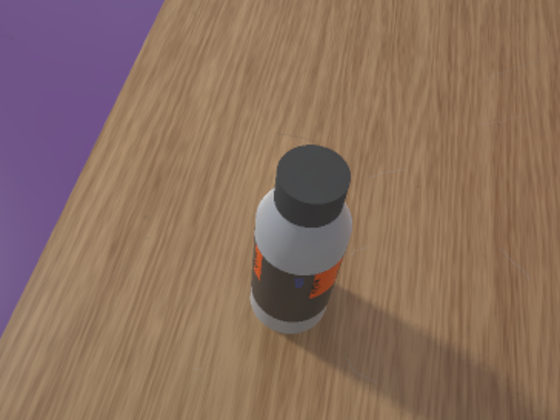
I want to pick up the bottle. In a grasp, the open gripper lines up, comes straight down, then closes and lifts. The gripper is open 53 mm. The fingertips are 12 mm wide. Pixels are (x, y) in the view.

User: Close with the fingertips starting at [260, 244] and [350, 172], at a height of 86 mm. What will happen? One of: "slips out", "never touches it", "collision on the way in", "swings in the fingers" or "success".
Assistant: success
